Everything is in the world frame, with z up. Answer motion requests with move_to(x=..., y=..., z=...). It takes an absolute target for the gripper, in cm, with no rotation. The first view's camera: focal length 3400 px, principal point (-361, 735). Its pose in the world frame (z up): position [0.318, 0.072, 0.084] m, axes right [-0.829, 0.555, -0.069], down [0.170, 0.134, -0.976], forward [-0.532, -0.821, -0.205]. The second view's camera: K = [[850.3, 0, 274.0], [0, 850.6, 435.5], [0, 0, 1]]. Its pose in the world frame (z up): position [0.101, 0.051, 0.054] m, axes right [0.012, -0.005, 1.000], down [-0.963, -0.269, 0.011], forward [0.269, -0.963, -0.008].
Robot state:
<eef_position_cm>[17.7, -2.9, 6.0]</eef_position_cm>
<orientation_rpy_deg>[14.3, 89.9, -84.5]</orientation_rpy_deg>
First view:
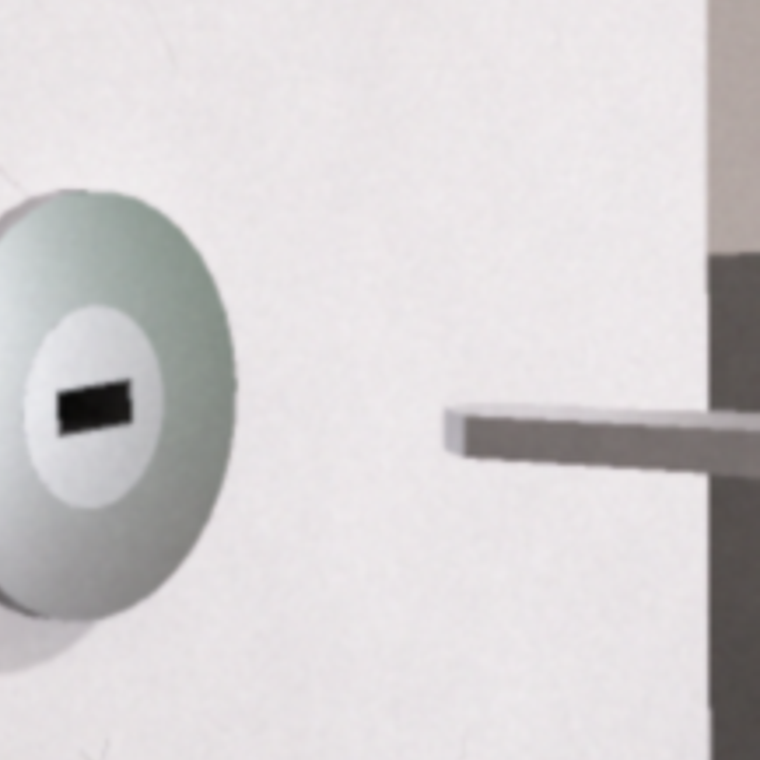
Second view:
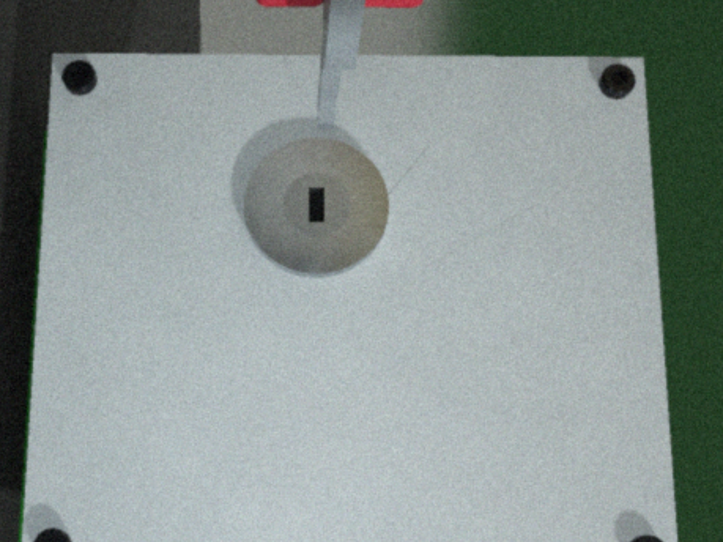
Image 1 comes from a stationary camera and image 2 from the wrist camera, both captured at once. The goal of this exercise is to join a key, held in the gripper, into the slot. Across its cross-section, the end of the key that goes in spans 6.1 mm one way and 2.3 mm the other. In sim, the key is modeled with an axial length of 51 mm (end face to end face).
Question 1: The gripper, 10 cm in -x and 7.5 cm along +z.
move_to(x=7.7, y=-2.9, z=13.5)
